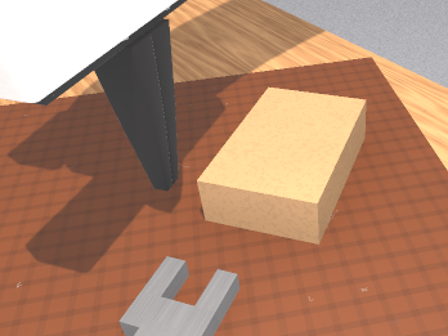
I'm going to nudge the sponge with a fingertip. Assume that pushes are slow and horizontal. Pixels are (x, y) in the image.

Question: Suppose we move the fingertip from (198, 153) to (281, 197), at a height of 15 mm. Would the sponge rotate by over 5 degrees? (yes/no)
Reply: yes

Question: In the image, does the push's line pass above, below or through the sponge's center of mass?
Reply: Below it

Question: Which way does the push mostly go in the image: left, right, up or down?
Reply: right
